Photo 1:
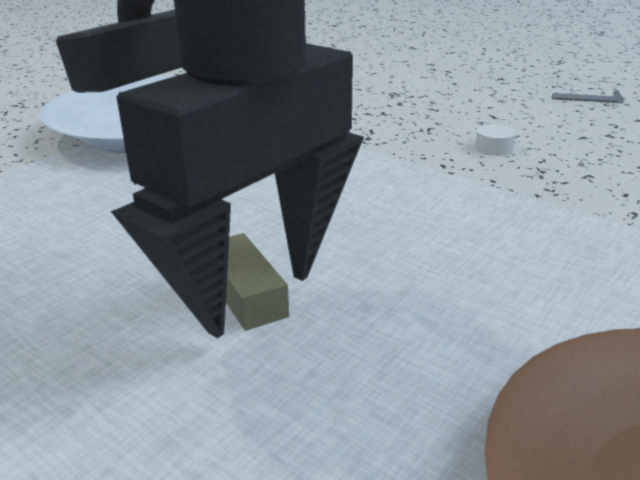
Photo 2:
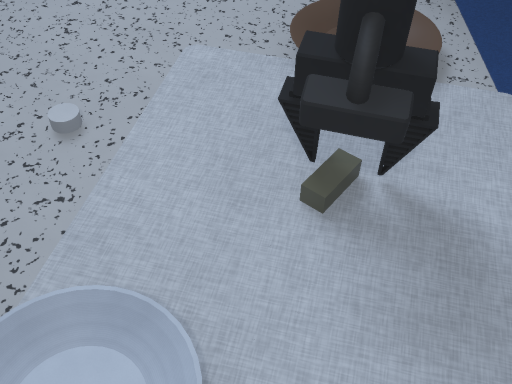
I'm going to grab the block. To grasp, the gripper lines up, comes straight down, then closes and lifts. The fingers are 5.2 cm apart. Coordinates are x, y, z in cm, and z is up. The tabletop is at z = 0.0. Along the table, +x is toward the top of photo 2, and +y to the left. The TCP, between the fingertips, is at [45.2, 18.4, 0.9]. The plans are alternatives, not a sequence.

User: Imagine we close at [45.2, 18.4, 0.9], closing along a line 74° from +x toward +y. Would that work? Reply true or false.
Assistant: true

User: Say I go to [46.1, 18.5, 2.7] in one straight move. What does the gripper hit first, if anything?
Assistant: Nothing

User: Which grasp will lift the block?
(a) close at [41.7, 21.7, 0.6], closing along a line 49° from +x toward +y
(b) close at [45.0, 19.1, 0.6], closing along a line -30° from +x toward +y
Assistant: (a)

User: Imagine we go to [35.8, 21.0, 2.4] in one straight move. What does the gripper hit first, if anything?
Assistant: The block

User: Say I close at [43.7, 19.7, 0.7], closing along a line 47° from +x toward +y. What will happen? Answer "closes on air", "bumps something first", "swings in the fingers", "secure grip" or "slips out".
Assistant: secure grip

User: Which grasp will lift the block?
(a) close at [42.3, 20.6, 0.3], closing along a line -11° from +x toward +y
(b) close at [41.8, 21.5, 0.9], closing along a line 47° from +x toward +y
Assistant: (b)

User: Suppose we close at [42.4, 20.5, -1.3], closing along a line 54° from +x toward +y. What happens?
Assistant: A finger hits the table on the way in.

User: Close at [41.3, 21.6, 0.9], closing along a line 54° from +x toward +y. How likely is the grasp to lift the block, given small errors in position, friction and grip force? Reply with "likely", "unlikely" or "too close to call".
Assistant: too close to call

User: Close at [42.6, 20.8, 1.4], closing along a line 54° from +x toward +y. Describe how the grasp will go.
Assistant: It's held firmly, and lifts cleanly.

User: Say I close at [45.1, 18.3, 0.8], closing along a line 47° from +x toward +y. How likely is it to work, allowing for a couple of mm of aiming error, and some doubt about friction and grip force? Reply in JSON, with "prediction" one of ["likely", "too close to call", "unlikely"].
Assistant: {"prediction": "likely"}

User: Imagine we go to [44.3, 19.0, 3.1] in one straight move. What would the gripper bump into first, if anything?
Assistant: Nothing
